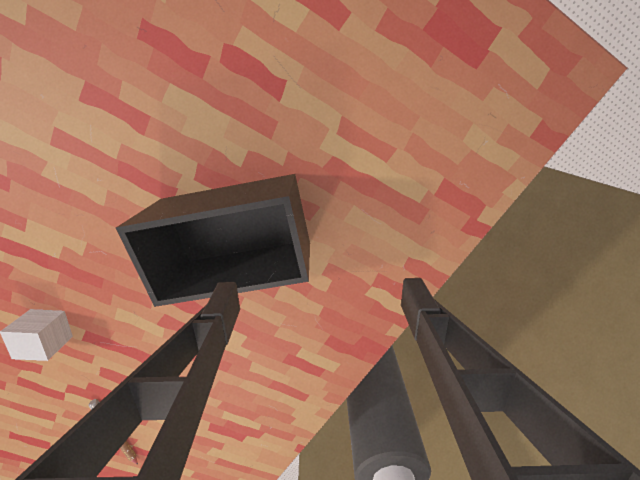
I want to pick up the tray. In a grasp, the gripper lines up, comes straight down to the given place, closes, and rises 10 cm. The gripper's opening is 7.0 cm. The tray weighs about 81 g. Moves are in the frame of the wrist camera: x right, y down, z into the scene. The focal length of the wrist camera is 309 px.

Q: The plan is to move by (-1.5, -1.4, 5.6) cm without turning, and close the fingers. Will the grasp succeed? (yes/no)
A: no

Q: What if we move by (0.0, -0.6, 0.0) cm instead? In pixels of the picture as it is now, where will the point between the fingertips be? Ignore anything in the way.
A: (320, 280)

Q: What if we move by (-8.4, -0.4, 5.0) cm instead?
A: (178, 273)

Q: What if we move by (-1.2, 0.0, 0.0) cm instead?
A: (292, 294)

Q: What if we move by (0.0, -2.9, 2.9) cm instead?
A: (320, 229)

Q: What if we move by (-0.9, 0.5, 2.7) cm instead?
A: (302, 295)

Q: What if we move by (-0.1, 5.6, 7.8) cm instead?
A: (318, 356)

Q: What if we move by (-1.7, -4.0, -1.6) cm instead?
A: (275, 194)

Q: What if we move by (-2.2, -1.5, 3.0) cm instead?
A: (278, 255)
